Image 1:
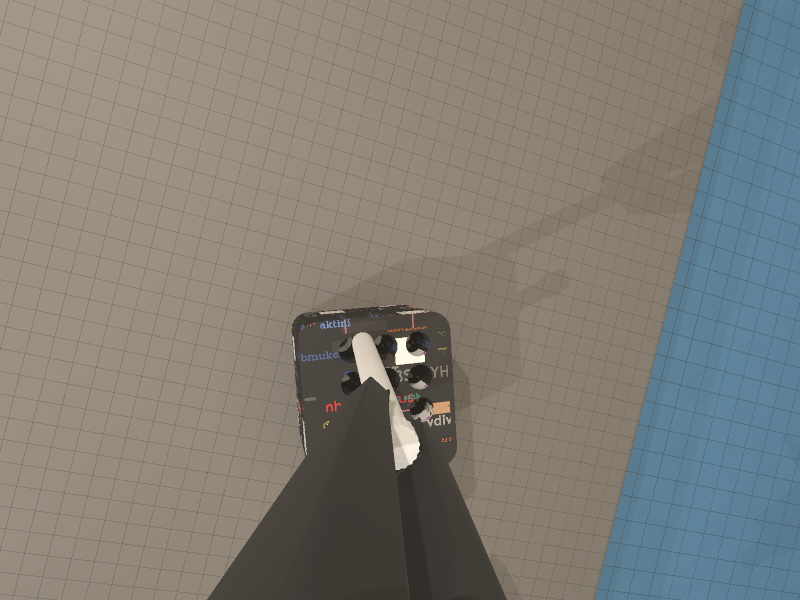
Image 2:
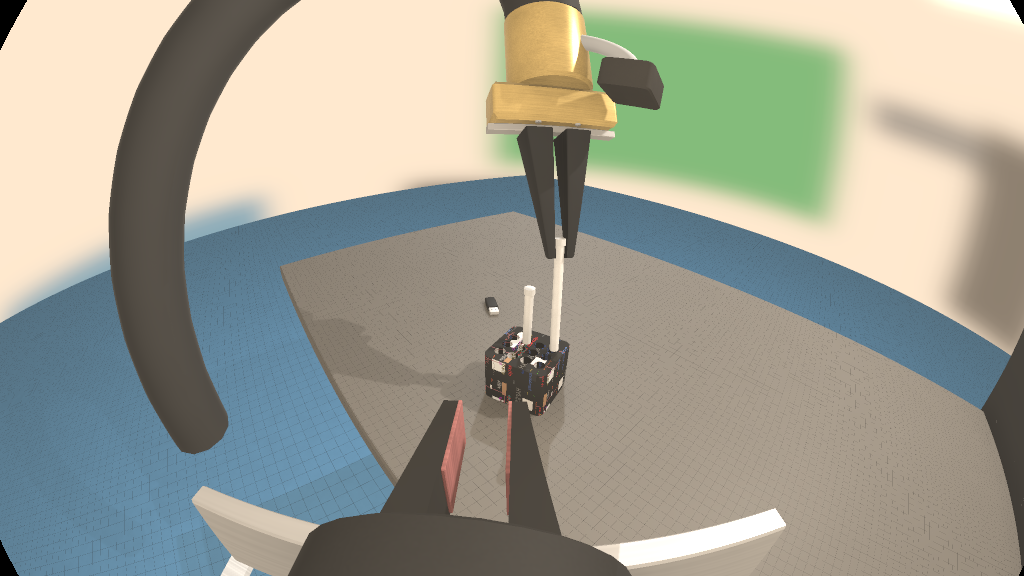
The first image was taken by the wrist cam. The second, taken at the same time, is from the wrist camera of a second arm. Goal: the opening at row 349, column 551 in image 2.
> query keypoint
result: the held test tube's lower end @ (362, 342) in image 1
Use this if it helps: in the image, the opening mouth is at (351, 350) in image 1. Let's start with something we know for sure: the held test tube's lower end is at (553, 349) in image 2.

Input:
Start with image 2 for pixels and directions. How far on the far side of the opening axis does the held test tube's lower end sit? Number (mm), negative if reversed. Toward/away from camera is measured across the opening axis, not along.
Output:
-5
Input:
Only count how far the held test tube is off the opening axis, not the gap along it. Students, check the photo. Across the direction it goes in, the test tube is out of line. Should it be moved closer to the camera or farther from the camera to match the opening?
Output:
Farther
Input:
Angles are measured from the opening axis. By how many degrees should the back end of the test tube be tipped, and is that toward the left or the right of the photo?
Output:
2°, toward the right.
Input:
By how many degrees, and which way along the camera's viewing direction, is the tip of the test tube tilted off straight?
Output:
7° toward the camera
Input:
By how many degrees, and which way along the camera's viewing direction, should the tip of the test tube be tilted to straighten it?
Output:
7° away from the camera
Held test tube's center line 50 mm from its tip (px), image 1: (374, 378)
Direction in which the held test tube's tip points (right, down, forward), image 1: [-0.14, -0.15, 0.98]
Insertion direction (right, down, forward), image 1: [-0.24, -0.06, 0.97]
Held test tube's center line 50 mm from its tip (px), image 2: (557, 298)
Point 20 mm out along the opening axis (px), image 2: (553, 331)
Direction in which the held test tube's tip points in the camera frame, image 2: [-0.02, 0.94, 0.33]
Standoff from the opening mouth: 4 mm
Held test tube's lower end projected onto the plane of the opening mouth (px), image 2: (553, 353)
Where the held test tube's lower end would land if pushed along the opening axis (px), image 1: (360, 341)
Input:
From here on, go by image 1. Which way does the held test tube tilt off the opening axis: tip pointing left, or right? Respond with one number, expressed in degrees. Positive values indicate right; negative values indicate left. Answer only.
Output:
6
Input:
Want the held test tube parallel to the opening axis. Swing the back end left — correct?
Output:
No
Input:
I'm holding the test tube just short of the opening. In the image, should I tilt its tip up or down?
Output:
Down
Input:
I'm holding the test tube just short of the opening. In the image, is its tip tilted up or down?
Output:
Up
